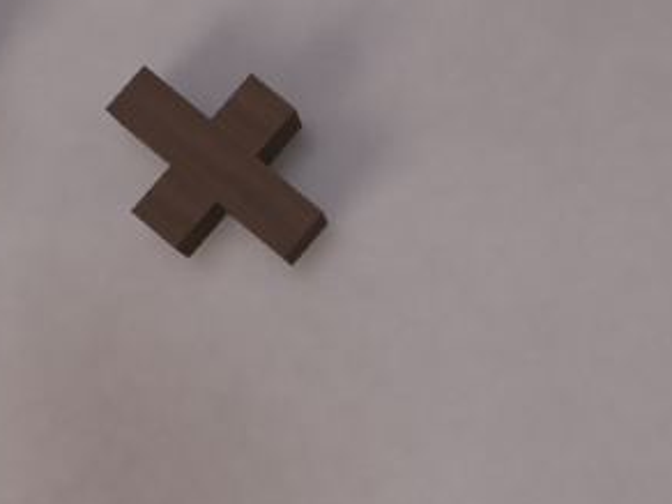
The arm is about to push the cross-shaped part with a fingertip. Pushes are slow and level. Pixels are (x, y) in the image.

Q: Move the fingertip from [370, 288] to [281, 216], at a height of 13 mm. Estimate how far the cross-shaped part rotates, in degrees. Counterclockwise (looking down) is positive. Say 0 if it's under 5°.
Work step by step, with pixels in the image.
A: In the image, it goes mostly left.
The center of mass is at [219, 167].
The push's line passes through the center of mass.
Pushing left, through the center of mass, slides it with almost no turn.
Answer: 0
